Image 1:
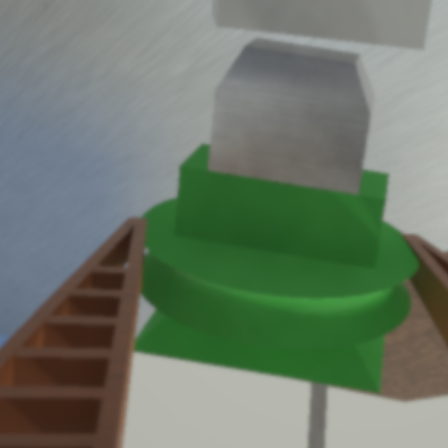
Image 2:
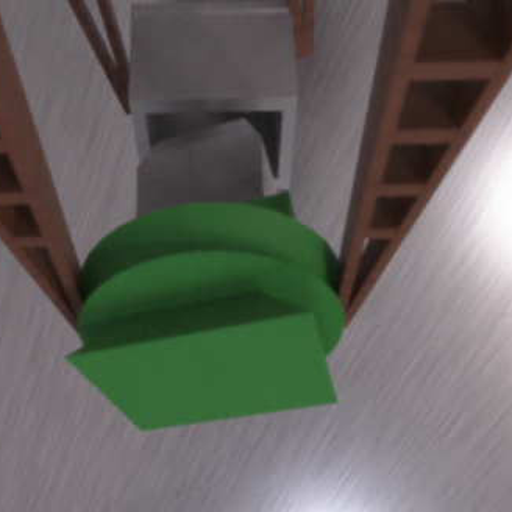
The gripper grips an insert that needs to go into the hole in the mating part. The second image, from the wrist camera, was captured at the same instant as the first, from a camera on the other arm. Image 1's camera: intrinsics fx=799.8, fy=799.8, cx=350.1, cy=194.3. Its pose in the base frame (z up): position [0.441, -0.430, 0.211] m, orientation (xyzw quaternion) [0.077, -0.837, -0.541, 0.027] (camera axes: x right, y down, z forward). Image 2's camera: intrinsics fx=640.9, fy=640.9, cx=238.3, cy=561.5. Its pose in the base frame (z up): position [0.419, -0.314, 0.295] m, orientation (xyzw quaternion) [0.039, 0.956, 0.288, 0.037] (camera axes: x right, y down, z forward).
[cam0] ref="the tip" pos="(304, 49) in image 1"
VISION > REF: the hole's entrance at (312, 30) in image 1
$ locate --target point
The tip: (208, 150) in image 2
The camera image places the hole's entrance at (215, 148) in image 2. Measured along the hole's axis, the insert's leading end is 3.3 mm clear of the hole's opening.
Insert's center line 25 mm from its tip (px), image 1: (287, 183)
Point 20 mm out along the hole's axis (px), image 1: (299, 139)
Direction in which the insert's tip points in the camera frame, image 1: [0.14, -0.93, -0.33]
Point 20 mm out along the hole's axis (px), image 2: (216, 222)
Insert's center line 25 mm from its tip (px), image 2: (210, 250)
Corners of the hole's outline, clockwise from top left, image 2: (144, 113), (282, 110), (278, 178), (155, 181)
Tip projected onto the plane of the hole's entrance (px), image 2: (208, 138)
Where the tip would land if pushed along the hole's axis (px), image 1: (306, 31)

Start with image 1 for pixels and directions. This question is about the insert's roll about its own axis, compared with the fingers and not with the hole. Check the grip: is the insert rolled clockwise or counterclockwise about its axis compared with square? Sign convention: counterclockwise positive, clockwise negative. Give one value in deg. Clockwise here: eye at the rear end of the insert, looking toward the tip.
16

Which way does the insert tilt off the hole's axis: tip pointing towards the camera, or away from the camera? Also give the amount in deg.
2 degrees towards

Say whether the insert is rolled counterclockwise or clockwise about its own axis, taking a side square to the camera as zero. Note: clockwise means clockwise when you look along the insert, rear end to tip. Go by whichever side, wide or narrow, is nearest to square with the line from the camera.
Counterclockwise

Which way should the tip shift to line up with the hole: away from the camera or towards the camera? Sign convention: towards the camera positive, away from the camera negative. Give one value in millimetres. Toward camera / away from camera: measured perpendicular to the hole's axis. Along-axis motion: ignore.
-2.6

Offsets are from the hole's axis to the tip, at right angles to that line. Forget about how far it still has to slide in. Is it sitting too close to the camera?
Yes

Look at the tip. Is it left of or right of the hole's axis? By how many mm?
1.1 mm left

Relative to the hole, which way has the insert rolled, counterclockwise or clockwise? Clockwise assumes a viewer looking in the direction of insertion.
Counterclockwise

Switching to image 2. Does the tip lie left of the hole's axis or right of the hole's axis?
Left
